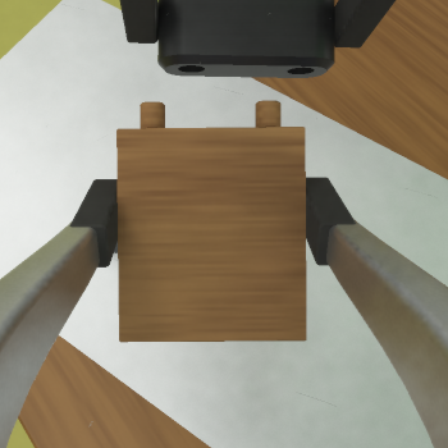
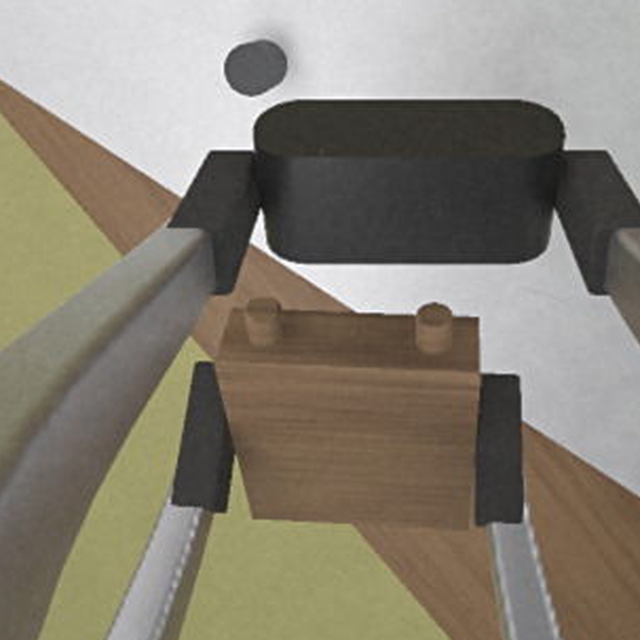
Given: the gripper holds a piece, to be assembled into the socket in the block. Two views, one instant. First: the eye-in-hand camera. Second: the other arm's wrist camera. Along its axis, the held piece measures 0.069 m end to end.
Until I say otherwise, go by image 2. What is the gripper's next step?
Roll the piece 4 degrees clockwise, as seen from its rear end. Shift the piece 12 mm right and 6 mm away from the camera. Then slide it straight in.
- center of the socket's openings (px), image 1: (246, 70)
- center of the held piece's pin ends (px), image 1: (210, 102)
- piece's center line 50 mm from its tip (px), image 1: (211, 270)
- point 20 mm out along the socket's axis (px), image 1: (246, 133)
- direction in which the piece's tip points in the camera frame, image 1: [-0.01, -1.00, -0.01]
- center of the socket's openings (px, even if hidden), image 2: (407, 245)
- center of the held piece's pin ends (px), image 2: (347, 311)
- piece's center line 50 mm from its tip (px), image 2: (359, 453)
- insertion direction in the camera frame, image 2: [0.00, -0.81, -0.59]
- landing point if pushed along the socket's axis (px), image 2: (345, 268)
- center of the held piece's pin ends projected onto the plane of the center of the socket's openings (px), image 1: (210, 63)
